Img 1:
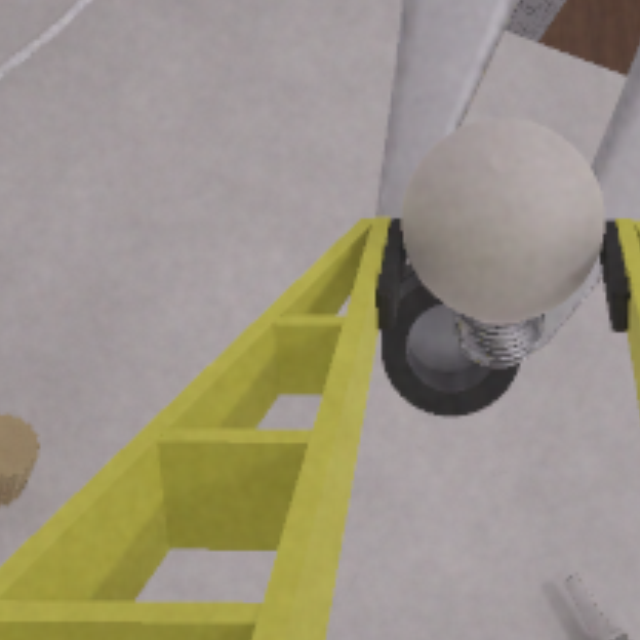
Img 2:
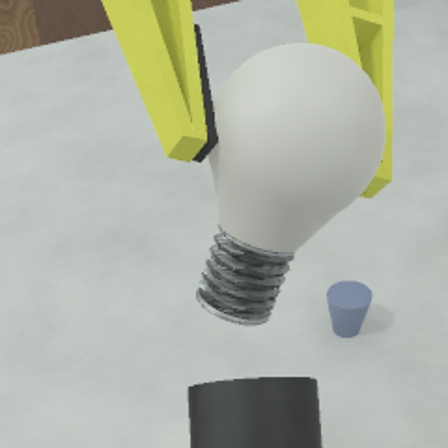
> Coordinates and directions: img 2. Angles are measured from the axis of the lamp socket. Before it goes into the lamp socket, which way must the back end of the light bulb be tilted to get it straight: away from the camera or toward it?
The back end must be tilted 35° away from the camera.
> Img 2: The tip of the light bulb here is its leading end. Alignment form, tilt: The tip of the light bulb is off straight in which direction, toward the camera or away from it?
The tip is off straight by 35° away from the camera.
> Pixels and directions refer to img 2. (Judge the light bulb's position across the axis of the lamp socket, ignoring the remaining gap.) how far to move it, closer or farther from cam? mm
farther, 7.1 mm
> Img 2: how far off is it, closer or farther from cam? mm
closer, 7.1 mm
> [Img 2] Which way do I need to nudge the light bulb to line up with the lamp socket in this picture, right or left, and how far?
Right, 2.2 mm
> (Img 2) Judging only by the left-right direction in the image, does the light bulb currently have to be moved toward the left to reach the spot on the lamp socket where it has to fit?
No
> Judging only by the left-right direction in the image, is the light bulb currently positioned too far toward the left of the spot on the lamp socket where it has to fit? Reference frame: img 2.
Yes
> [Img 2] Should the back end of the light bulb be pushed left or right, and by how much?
Left, 22°
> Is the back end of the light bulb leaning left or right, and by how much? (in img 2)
Right, 22°
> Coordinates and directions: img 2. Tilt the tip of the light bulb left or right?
Right
